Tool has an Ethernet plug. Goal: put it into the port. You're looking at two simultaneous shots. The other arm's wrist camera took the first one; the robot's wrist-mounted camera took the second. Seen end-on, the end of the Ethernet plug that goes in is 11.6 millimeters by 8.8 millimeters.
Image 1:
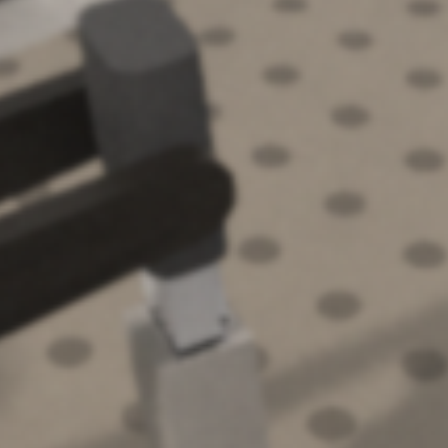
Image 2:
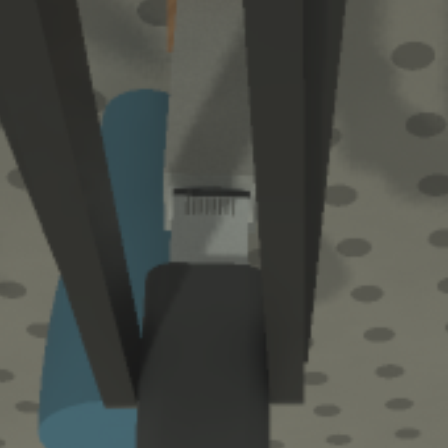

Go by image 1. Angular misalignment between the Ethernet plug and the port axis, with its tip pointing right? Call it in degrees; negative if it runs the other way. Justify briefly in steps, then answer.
Tip at (184, 319)
30 mm back along its center line: (154, 146)
If it were straight, that would be at (153, 146)
The difference has a component of 1.2 px right
At about 7.77 px/mm, that's 1.2 / 7.77 = 0.2 mm
Its back end leans asin(0.2 / 30) = 0° that way
=> 0

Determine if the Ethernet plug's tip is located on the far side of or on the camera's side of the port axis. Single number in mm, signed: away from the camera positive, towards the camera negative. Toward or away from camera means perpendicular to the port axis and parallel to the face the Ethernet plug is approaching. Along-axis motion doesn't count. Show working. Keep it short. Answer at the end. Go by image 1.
Image 1: tip at (184, 319), port at (185, 324)
Image 2: tip at (210, 208), port at (210, 203)
Let g be the gap along the axis, d the offset away from image 1's camera, and s the offset to the right in image 1
s ≈ -0.1 mm
In image 1 it looks 0.8 mm out along the axis: 0.75 g + 0.67 d = 0.8
In image 2 it looks 0.0 mm across the axis (right is positive): 0.96 d - 0.28 s = 0.0
Solving: g = 1.1 mm, d = 0.0 mm
=> 0.0

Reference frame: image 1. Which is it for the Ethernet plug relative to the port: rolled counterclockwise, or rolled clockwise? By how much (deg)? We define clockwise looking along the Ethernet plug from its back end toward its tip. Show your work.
Across its tip, its midline runs from (155, 330) to (212, 308)
Matched to the port, that would run from (155, 330) to (212, 308)
So it's rolled about 0°
=> 0°
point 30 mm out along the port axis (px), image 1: (155, 153)
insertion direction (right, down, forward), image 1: [0.08, 0.83, 0.56]
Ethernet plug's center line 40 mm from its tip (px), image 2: (203, 429)
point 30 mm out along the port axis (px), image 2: (205, 362)
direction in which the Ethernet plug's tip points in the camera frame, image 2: [-0.02, -0.89, 0.45]
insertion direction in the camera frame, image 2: [-0.02, -0.89, 0.45]
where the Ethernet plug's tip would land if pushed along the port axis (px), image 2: (210, 203)
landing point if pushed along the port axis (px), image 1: (185, 325)
